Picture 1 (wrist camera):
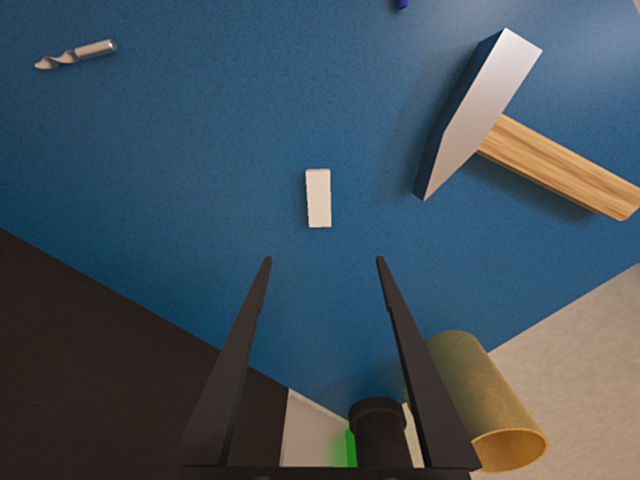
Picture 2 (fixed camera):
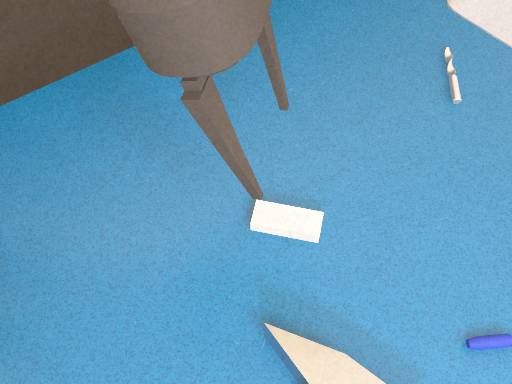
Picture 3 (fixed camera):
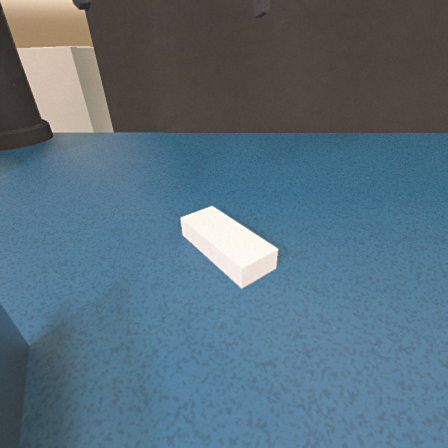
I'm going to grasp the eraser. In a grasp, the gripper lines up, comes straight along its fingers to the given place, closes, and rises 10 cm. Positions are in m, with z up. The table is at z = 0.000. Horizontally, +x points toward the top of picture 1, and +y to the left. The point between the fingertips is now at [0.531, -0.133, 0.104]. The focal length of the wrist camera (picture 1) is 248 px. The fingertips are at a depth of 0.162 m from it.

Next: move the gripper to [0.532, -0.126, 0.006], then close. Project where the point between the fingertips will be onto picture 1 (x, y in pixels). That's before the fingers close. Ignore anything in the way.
[316, 209]

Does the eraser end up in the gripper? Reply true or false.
true

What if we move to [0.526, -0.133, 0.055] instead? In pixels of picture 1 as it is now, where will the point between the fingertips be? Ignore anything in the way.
[323, 234]

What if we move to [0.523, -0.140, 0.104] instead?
[335, 268]

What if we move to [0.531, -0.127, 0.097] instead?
[315, 253]

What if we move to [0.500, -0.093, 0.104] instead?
[267, 296]
